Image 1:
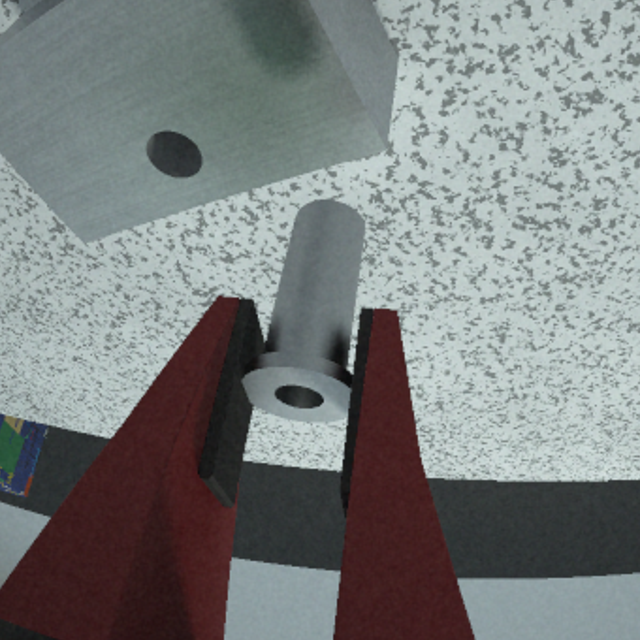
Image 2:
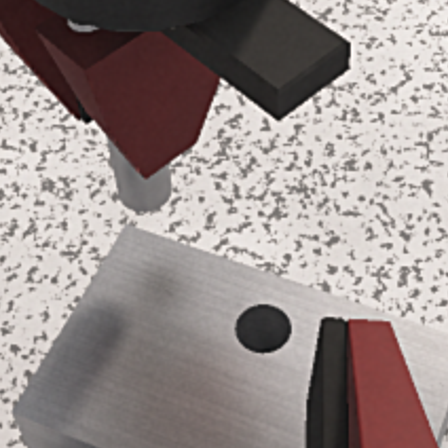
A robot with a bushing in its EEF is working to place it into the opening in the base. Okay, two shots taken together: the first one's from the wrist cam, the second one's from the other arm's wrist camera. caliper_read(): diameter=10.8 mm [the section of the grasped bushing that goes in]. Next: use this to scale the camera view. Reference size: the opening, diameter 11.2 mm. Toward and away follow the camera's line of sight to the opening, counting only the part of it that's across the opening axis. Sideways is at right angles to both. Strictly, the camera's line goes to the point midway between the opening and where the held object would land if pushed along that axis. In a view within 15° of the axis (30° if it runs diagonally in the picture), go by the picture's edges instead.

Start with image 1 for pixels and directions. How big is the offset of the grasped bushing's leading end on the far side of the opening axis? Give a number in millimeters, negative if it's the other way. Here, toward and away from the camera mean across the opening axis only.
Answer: -14

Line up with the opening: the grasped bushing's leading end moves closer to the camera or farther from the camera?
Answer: farther
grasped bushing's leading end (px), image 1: (330,225)
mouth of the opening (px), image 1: (173,155)
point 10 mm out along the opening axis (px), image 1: (155,192)
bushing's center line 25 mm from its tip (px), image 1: (303,369)
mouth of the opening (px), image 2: (263,328)
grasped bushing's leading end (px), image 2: (145,190)
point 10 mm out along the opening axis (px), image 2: (262,301)
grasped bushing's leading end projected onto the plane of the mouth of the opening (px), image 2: (153,239)
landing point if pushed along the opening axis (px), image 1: (344,155)

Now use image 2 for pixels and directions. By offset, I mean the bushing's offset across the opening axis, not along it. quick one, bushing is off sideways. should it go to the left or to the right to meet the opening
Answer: to the right

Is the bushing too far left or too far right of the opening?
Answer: left
